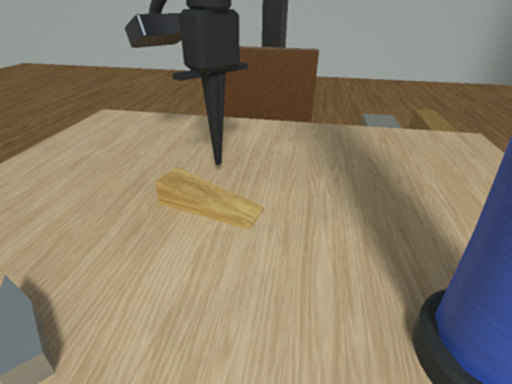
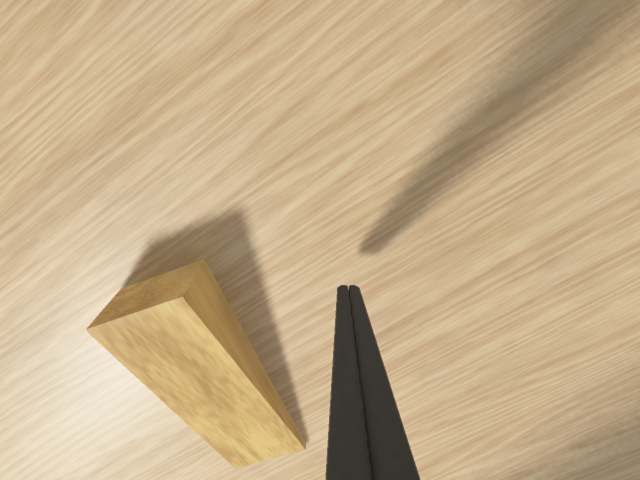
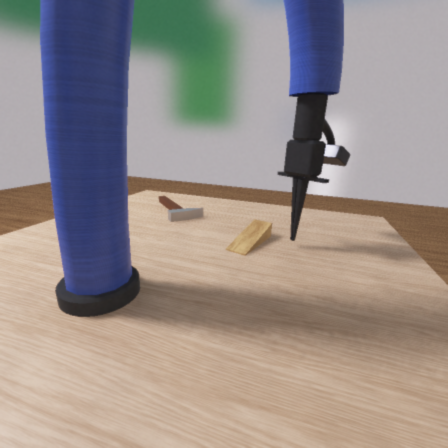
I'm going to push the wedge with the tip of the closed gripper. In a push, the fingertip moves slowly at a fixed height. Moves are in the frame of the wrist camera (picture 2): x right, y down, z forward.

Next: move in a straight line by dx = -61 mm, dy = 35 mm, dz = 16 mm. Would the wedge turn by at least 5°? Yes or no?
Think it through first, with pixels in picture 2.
The push goes from [348, 289] to [198, 370].
In picture 2, it goes mostly left.
The center of mass is at [201, 364]. Projected to the push's height, it's at [199, 369].
The push's line passes through the center of mass.
Pushing left, through the center of mass, slides it with almost no turn.
Answer: No

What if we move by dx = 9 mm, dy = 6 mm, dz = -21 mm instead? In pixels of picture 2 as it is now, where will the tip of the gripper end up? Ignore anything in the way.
[379, 316]
